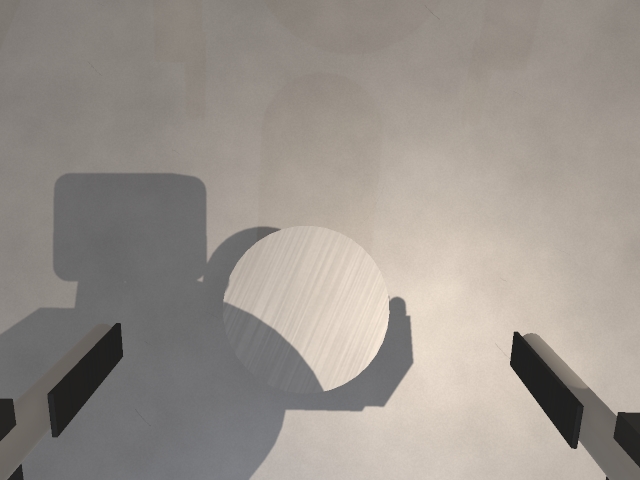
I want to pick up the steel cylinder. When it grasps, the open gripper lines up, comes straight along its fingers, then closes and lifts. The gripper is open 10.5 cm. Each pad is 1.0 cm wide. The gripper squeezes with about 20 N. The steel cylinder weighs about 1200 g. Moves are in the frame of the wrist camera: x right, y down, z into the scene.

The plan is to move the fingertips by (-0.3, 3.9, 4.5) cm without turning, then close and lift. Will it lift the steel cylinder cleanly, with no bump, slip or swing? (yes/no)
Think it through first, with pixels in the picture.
Open fingertips: (162, 425) and (457, 431)
Their height above the table: 4.7 cm
Way in: clear.
Between the pads: nothing. They close 1.4 cm to the side of it.
Answer: no
